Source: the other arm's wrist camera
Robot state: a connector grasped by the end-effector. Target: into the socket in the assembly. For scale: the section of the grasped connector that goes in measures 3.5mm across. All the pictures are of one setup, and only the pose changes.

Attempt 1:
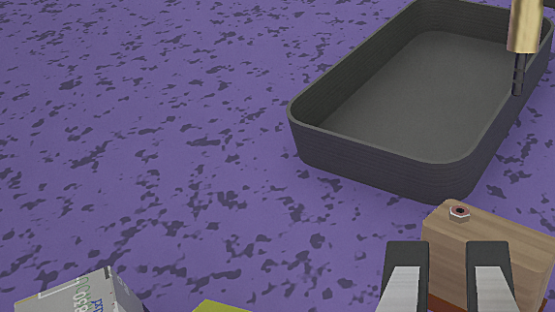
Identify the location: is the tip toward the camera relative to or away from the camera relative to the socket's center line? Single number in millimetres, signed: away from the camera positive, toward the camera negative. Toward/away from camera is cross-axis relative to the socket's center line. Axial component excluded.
-24.0
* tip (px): [516, 95]

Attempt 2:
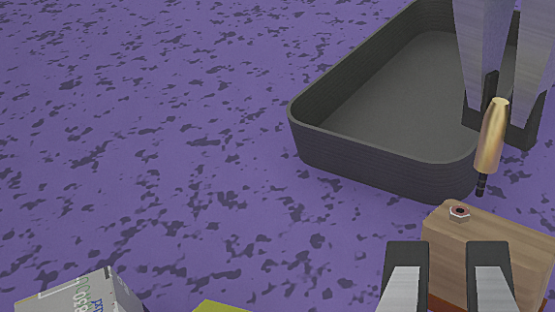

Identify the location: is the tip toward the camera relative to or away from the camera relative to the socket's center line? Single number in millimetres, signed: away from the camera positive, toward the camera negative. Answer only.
-5.6
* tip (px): [478, 195]

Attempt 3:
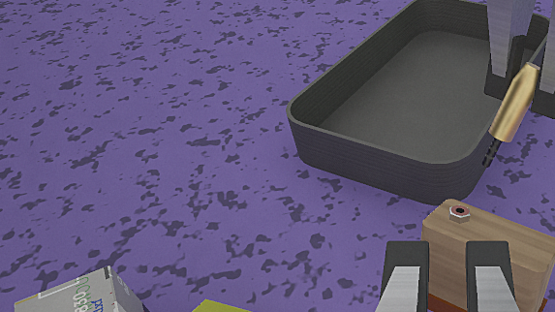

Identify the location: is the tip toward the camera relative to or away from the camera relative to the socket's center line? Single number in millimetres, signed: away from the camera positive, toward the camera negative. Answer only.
-5.9
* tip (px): [485, 165]

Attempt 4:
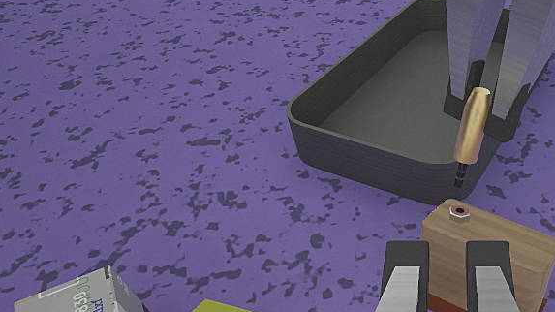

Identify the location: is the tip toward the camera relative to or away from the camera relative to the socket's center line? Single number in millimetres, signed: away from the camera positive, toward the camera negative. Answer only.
-4.5
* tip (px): [457, 186]

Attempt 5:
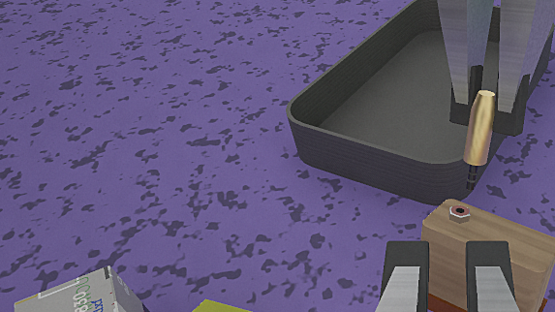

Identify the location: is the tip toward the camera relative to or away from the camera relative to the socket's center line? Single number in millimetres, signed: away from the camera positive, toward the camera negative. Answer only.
-0.2
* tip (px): [469, 189]

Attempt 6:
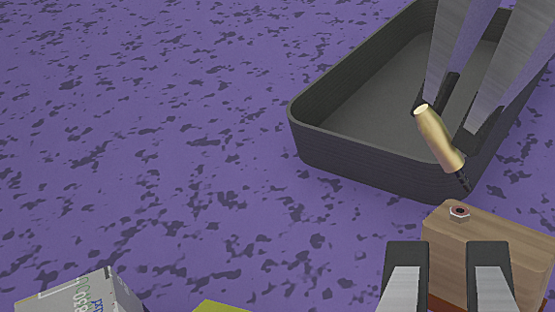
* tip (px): [469, 189]

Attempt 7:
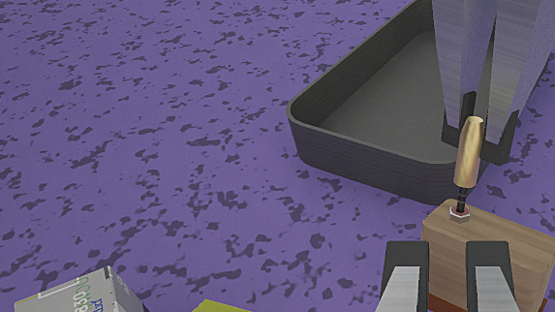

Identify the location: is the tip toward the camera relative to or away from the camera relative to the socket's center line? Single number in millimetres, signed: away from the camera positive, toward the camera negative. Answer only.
0.0
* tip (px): [460, 209]

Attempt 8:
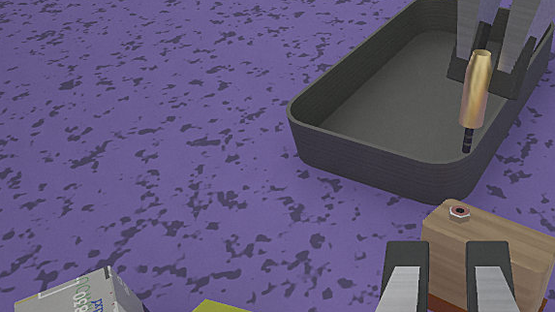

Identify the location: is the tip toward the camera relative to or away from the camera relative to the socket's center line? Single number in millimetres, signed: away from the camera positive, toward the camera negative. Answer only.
+4.0
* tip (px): [465, 152]
